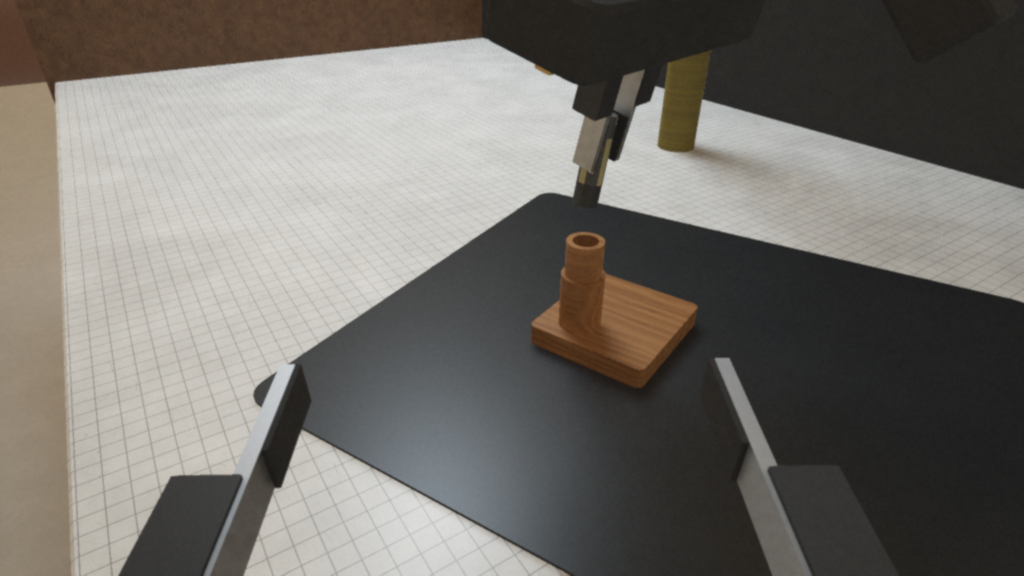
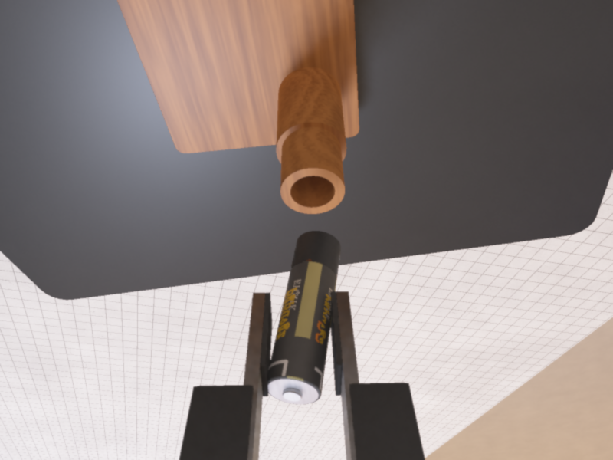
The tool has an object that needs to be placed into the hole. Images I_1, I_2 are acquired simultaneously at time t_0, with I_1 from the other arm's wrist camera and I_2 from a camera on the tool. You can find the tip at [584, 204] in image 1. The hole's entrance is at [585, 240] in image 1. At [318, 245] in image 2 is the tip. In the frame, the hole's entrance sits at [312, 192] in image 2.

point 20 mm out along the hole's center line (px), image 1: [588, 208]
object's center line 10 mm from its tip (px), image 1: [588, 187]
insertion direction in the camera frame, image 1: [0.00, 0.85, 0.52]
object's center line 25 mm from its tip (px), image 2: [307, 310]
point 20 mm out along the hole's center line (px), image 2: [314, 236]
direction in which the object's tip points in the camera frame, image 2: [0.15, -0.71, 0.69]
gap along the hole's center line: 22.3 mm
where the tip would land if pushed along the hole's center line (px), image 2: [316, 195]
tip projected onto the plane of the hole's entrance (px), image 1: [581, 240]
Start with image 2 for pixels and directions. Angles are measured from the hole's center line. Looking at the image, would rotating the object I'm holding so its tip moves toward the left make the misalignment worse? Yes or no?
No
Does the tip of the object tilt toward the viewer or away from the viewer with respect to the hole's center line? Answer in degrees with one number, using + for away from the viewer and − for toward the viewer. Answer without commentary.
+4
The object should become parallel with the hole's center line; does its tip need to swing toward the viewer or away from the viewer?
toward
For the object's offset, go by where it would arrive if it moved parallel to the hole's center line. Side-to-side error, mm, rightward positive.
1.4 mm
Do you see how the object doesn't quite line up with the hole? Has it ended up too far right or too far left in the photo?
It's ended up too far right.
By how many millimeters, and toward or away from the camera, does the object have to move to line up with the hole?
1.7 mm toward the camera.
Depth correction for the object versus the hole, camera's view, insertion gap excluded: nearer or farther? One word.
nearer
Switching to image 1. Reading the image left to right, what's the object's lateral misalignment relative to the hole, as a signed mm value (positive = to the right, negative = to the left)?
-2.2 mm
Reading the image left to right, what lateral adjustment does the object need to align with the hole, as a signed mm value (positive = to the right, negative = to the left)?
+2.2 mm
